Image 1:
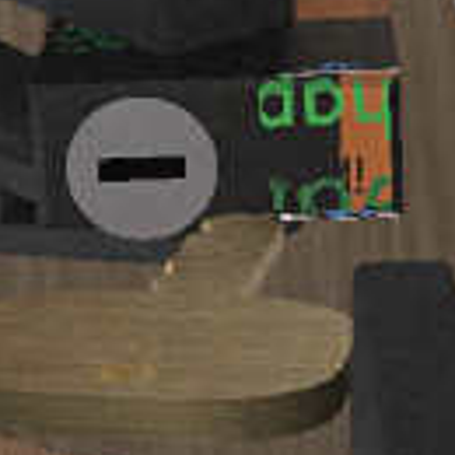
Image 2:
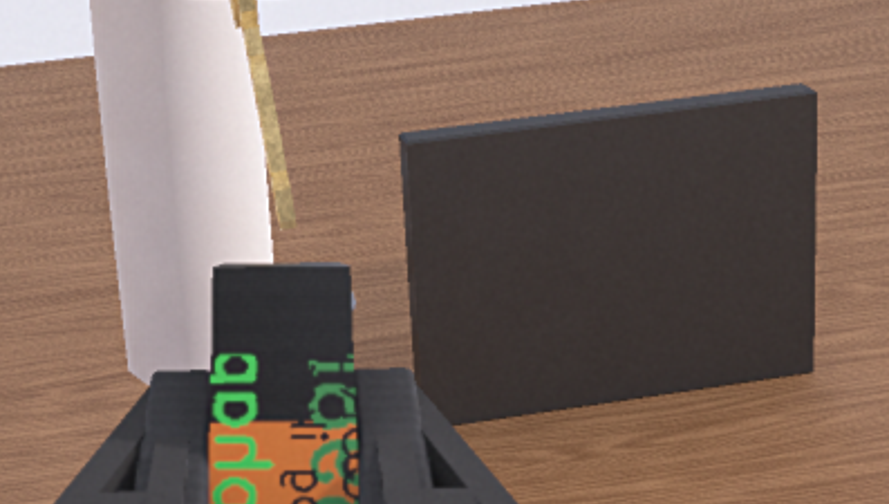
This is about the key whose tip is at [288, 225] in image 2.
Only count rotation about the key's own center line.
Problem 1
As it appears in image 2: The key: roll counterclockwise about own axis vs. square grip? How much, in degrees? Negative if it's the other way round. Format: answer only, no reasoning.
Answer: +1

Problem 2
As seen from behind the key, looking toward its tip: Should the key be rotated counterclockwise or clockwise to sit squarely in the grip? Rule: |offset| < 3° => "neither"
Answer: neither

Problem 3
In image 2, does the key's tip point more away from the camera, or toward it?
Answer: toward
